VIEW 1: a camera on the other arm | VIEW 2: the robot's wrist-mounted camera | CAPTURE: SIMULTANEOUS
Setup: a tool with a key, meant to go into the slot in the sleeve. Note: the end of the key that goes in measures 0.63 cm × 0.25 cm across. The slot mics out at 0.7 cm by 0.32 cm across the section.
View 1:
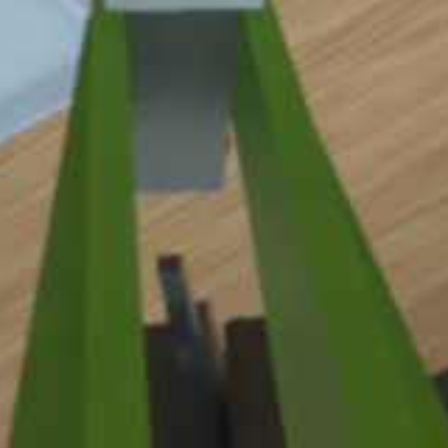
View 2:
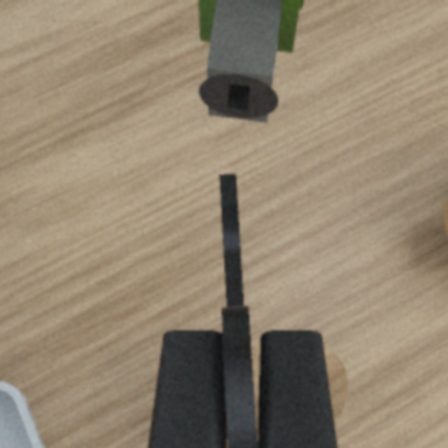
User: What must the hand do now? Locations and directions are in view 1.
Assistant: Tilt the key's rear end 10.6° left, pivoting on its tip. Turn it 2.2° clockwise, as seen from its rear end. Shift the key 0.6 mm left and 3.7 mm to the far side. Then push it straight in.
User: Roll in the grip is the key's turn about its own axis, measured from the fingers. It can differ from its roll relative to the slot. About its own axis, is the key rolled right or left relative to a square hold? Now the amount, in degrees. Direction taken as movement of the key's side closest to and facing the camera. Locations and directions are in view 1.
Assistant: Left, 0.8°
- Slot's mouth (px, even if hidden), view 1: [168, 136]
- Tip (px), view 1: [168, 262]
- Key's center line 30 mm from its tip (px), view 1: [207, 418]
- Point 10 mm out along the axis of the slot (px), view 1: [165, 202]
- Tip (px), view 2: [227, 176]
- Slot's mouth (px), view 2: [238, 97]
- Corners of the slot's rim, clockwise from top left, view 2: [228, 83], [249, 85], [248, 110], [227, 107]
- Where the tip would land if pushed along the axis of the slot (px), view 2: [240, 83]
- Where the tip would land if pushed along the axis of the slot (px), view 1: [173, 167]
